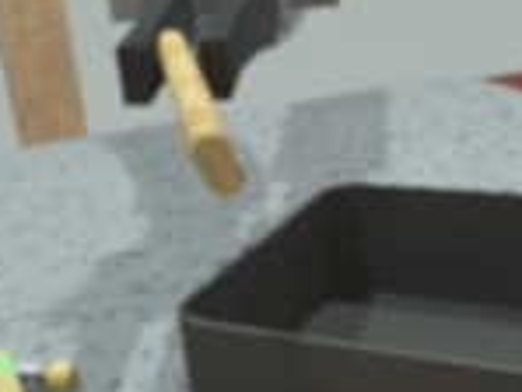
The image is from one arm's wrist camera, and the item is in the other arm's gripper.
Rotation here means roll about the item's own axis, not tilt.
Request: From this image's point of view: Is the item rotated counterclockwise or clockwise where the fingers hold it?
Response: counterclockwise

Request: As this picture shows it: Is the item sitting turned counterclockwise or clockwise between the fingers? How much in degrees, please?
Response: 22° counterclockwise

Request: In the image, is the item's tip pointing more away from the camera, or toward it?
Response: toward

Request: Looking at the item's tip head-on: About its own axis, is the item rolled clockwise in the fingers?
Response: no

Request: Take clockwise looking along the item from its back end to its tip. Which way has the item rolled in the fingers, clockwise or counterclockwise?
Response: clockwise
